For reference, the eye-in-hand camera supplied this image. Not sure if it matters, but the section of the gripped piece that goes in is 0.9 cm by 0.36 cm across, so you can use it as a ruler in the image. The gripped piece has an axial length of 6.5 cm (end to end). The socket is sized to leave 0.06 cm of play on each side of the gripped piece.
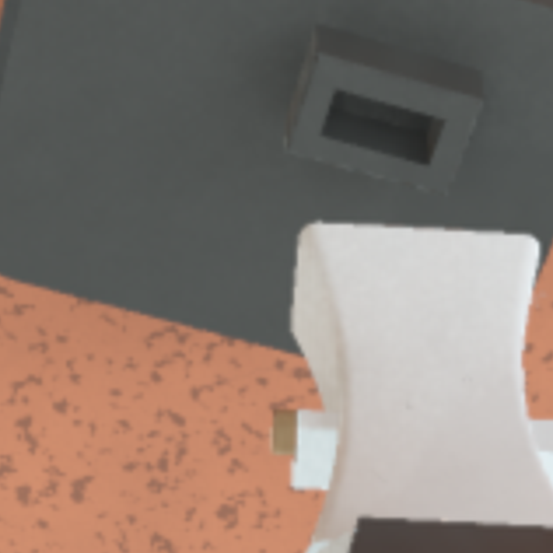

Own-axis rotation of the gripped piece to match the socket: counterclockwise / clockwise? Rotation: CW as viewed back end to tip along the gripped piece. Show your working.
Across its tip, its midline runs from (356, 241) to (462, 247)
Matched to the socket, that would run from (358, 232) to (459, 257)
So it's rolled about 12° counterclockwise
=> clockwise
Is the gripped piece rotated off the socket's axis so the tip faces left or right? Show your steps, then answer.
Tip at (409, 244)
30 mm back along its center line: (432, 483)
If it were straight, that would be at (416, 466)
The difference has a component of 16.1 px right
At about 14.57 px/mm, that's 16.1 / 14.57 = 1.1 mm
Its back end leans asin(1.1 / 30) = 2° that way, so its tip points left
=> left
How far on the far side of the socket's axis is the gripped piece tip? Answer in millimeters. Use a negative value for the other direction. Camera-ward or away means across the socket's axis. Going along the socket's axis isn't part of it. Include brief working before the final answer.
Tip at (409, 244), socket at (382, 127)
Gap along the axis ≈ 20.4 mm
Pushed straight in, it lands at (405, 128)
Its miss has a component of 1.4 px farther from the camera
Scale that way ≈ 10.18 px/mm
Offset = 1.4 / 10.18 = 0.1 mm
=> 0.1
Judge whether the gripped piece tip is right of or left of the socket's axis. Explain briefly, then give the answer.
Tip at (409, 244), socket at (382, 127)
Gap along the axis ≈ 20.4 mm
Pushed straight in, it lands at (405, 128)
Its miss has a component of 23.0 px right
Scale that way ≈ 11.25 px/mm
Offset = 23.0 / 11.25 = 2.0 mm
=> right
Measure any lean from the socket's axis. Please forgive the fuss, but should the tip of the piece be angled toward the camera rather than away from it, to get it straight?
No
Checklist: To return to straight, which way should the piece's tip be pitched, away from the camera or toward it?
The tip should be pitched 3° away from the camera.
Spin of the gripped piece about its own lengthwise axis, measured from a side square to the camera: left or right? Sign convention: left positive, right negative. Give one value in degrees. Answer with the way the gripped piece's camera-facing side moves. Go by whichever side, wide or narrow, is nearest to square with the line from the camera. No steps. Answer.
-11
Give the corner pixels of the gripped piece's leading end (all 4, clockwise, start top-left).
(358, 224), (464, 230), (459, 265), (354, 259)
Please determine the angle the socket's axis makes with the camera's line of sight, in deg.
27°
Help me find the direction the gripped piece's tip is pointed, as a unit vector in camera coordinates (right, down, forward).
[0.00, -0.64, 0.77]
